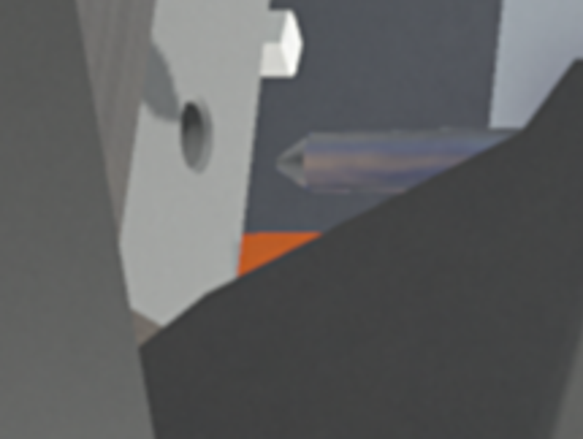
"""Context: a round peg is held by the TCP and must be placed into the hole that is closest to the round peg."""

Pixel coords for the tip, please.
x=279, y=163
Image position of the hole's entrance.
x=196, y=134
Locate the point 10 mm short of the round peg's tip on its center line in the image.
x=383, y=160
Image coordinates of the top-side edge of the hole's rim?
x=196, y=100
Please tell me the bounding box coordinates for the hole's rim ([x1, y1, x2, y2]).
[182, 100, 210, 167]
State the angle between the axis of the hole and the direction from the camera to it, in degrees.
67
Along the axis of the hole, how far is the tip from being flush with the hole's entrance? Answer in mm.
6 mm
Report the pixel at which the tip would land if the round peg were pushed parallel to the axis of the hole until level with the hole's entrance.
x=214, y=166
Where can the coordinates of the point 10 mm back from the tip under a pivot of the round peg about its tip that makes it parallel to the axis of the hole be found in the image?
x=383, y=159
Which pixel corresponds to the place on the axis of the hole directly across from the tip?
x=263, y=131
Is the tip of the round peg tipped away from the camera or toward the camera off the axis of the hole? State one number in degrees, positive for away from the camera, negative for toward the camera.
+1
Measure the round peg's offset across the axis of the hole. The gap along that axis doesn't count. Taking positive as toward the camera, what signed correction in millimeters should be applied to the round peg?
+4 mm
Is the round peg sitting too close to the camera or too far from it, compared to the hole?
Too far
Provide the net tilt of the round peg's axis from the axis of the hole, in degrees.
1
